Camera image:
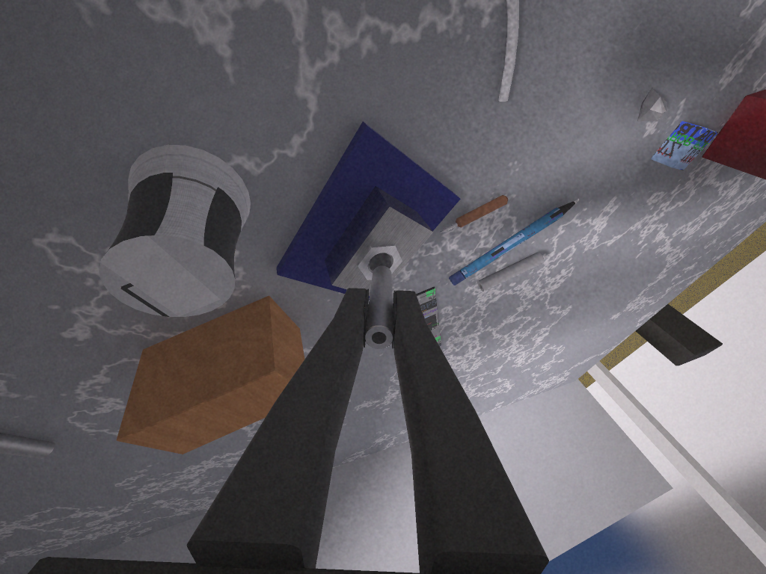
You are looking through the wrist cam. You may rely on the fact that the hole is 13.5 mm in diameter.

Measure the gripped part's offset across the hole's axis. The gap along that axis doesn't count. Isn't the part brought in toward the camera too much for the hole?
No
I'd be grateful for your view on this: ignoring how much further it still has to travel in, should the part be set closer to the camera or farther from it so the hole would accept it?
closer
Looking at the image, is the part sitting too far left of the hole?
Yes
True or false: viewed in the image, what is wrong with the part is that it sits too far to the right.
False
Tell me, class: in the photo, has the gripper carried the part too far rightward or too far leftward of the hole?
It has carried it too far leftward.
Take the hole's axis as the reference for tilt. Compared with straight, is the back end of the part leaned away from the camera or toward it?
Toward the camera
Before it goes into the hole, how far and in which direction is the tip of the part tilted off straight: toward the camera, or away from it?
26° away from the camera
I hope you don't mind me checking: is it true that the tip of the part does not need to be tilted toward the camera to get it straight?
No
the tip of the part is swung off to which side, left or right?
right
